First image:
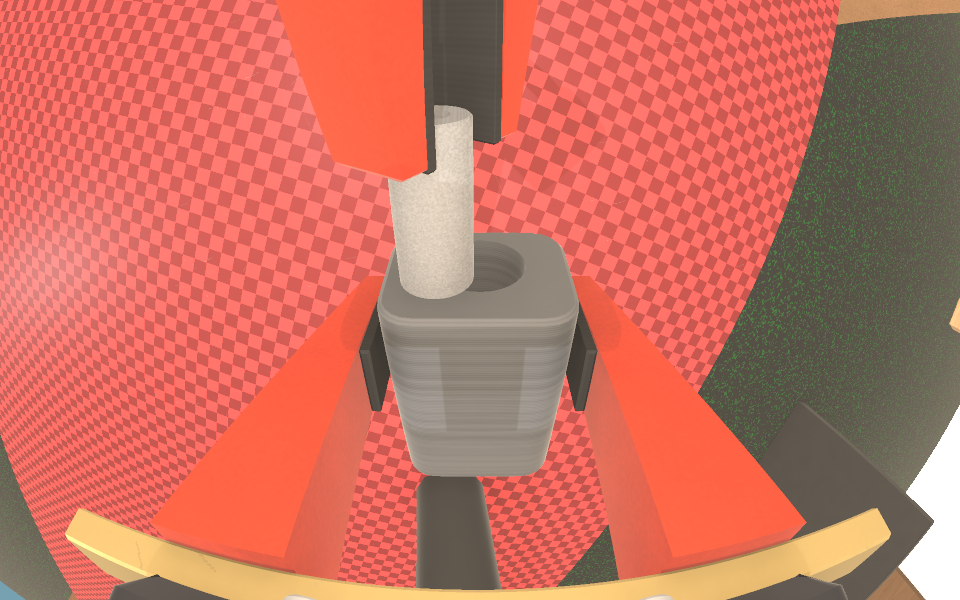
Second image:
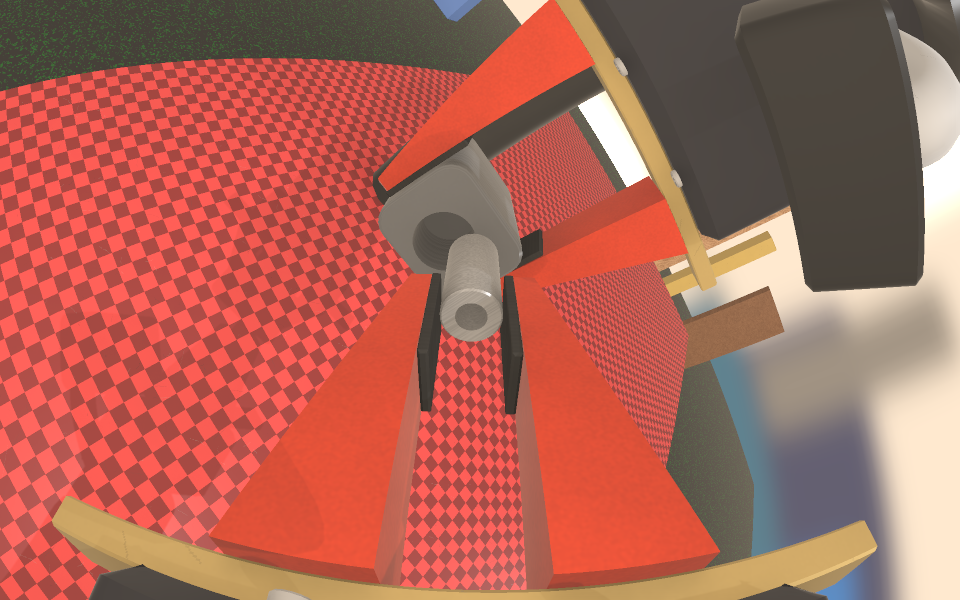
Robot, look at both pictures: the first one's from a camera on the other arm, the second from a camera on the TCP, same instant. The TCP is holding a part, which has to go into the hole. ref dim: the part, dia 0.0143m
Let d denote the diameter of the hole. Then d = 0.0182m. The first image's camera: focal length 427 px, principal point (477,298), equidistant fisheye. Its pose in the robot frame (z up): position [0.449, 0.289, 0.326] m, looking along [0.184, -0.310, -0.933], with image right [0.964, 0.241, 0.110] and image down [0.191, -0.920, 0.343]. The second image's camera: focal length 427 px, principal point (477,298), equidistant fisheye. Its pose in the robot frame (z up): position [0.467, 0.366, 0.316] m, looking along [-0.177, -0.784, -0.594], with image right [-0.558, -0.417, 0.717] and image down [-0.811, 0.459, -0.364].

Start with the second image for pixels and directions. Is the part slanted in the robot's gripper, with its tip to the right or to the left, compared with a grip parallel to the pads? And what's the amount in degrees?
0 degrees

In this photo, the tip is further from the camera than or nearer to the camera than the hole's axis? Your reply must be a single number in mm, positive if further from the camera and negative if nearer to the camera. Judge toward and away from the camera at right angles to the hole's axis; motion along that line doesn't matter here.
3.5

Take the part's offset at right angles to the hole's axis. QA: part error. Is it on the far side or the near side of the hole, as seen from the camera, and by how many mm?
Far side, 3.5 mm
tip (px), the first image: (436,275)
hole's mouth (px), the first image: (480,264)
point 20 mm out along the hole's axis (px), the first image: (480,170)
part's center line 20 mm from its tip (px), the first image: (430,179)
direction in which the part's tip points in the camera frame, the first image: [0.00, 0.78, 0.63]
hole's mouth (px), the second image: (444,242)
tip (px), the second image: (473,256)
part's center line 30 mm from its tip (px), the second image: (471,314)
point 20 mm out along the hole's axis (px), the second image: (438,275)
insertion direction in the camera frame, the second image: [0.01, -0.52, 0.86]
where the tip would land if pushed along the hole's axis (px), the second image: (473,256)
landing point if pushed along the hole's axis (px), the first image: (436,276)

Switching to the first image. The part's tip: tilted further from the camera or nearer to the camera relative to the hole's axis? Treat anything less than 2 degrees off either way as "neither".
neither
